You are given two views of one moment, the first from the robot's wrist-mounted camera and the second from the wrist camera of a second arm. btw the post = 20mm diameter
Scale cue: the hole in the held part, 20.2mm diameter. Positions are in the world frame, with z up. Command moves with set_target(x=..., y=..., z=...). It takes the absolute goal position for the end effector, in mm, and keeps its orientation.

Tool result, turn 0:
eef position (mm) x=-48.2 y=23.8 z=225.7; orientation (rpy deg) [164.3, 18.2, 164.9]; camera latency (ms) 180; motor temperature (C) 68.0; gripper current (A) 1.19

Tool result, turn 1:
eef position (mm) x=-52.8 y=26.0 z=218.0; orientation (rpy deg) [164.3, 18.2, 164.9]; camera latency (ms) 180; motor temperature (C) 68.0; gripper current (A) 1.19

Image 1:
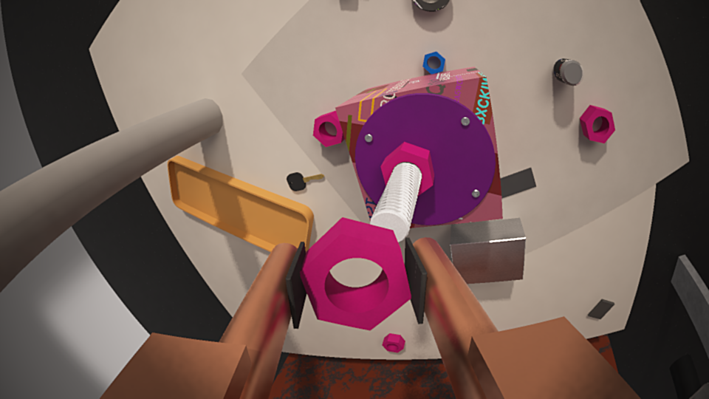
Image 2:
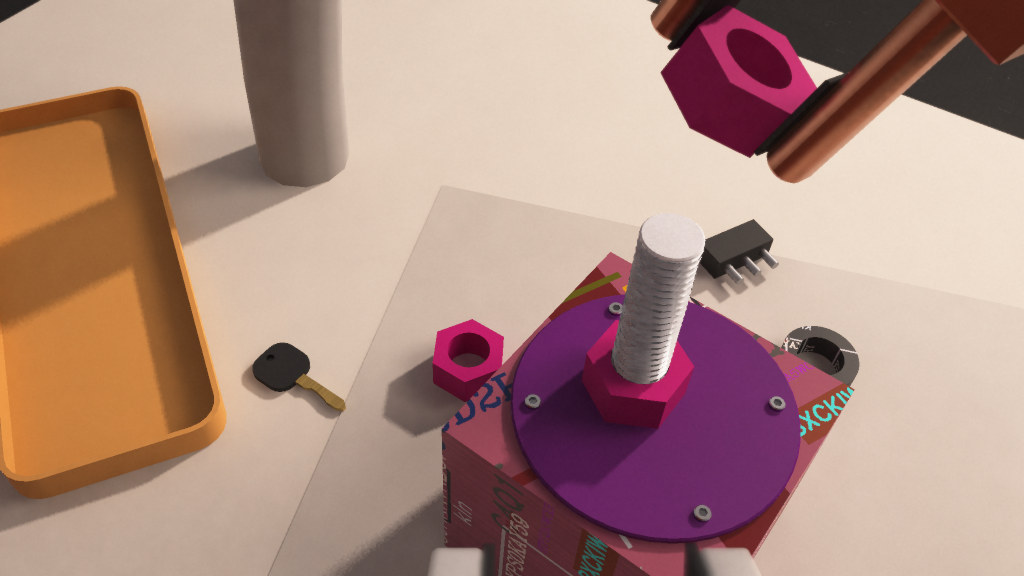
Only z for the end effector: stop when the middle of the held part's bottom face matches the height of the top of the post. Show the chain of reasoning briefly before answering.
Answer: Now at x=-52.8 y=26.0 z=218.0
Move by x=0.0 y=0.0 z=-40.3
x: -52.8 + 0.0 = -52.8
y: 26.0 + 0.0 = 26.0
z: 218.0 - 40.3 = 177.7
Answer: set_target(x=-52.8, y=26.0, z=177.7)
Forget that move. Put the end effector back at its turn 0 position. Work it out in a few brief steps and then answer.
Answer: Now at x=-52.8 y=26.0 z=218.0
Move by x=4.6 y=-2.2 z=7.7
x: -52.8 + 4.6 = -48.2
y: 26.0 - 2.2 = 23.8
z: 218.0 + 7.7 = 225.7
Answer: set_target(x=-48.2, y=23.8, z=225.7)
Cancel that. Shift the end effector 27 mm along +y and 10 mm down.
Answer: set_target(x=-52.8, y=53.0, z=208.0)
